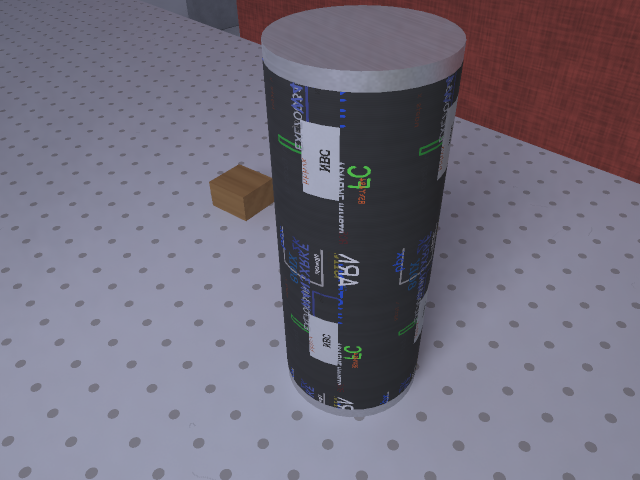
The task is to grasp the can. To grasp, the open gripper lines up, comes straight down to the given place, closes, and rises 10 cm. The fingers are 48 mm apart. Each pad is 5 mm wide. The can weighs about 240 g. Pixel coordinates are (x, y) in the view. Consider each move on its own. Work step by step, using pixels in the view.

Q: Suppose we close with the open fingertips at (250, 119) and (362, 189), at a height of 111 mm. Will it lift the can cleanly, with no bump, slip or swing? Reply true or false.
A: Way in: clear.
The fingers overlap it by 23 mm from their tips.
They meet a corner or a slope.
That's too steep for friction to hold.
Answer: false

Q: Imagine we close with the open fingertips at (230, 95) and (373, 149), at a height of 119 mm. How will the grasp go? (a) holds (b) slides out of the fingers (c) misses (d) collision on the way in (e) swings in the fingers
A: Way in: clear.
The fingers overlap it by 15 mm from their tips.
They meet a corner or a slope.
That's too steep for friction to hold.
Answer: b
